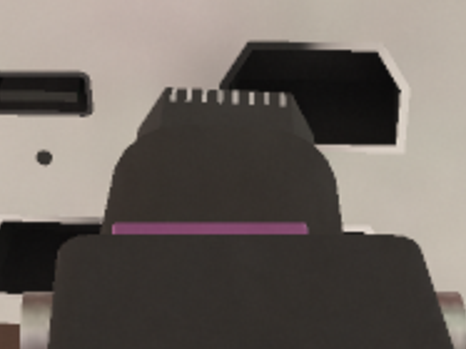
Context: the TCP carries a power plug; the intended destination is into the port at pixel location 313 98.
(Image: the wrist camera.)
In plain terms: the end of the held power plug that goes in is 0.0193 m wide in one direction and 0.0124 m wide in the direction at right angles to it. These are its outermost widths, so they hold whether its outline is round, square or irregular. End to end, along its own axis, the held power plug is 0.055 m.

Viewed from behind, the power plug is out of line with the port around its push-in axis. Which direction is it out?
Clockwise
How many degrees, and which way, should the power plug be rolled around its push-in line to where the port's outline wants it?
4° counterclockwise.
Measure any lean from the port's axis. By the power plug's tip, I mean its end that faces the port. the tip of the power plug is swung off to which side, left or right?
left
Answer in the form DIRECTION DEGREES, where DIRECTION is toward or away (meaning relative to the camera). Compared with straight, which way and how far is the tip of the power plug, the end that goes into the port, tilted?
away 11
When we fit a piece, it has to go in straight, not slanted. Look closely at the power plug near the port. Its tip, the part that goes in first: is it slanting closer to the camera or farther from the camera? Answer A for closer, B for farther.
B
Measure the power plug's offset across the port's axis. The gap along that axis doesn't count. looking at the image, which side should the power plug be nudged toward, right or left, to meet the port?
right
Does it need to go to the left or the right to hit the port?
right
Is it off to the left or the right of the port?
left
